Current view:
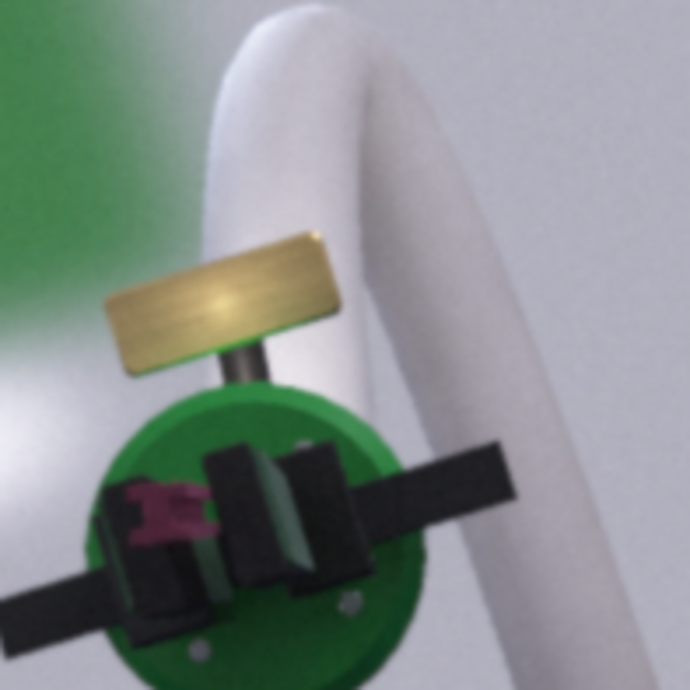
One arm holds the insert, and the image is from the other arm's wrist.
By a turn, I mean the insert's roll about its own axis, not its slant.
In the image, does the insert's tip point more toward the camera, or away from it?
toward

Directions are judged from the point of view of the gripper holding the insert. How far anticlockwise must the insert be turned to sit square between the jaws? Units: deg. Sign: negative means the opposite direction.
-11

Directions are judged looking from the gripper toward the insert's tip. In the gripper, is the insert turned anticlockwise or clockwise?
anticlockwise
